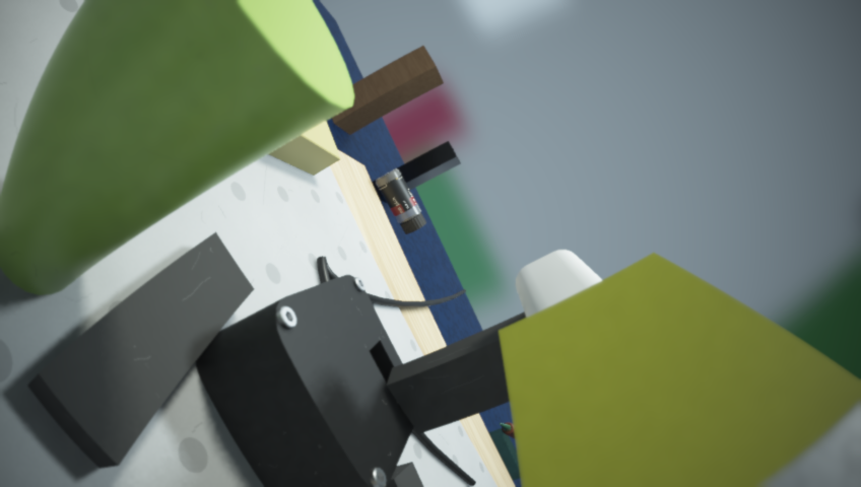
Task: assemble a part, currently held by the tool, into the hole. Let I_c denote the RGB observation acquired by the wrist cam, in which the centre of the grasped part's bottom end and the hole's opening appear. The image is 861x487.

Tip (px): (405, 401)
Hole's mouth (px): (390, 374)
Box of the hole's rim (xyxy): [368, 339, 409, 410]
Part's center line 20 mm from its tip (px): (455, 382)
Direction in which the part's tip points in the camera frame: [-0.89, 0.43, 0.16]
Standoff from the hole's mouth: 0.18 cm
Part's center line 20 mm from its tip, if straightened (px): (454, 382)
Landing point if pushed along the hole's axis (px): (401, 402)
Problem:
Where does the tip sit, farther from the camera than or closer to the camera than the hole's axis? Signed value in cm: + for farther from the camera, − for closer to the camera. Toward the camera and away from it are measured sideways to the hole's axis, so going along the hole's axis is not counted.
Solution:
-0.02
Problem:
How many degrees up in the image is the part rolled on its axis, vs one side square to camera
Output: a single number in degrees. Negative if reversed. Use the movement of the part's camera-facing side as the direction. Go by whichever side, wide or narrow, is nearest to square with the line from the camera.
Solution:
-30
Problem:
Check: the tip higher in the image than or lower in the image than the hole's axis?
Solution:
Lower
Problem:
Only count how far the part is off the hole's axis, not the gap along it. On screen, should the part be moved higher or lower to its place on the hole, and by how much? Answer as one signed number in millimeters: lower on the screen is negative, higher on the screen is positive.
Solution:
+11.4 mm
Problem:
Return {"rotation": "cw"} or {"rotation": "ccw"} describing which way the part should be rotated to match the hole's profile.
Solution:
{"rotation": "cw"}
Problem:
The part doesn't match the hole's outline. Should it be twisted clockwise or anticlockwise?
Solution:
clockwise
